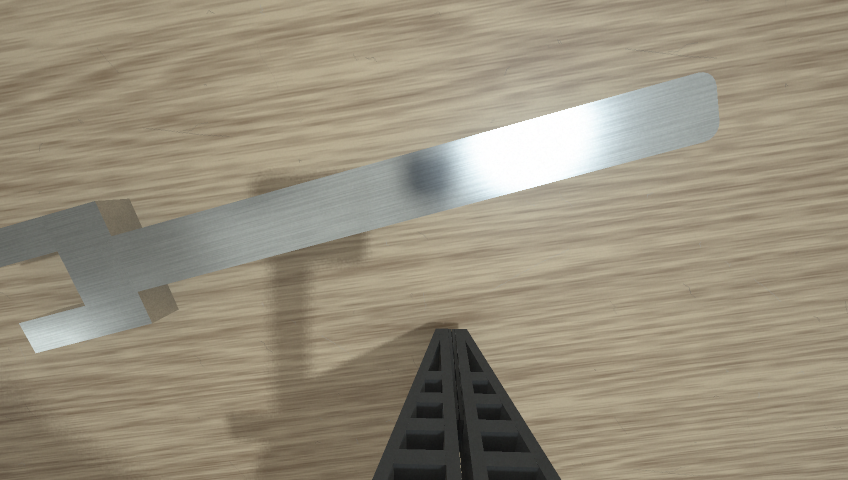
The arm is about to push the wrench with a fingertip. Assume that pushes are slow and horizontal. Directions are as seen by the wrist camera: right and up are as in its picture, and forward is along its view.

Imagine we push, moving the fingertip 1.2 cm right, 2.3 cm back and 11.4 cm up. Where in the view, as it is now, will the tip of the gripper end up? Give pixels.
(491, 21)

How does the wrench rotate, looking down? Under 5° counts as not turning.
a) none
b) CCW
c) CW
b
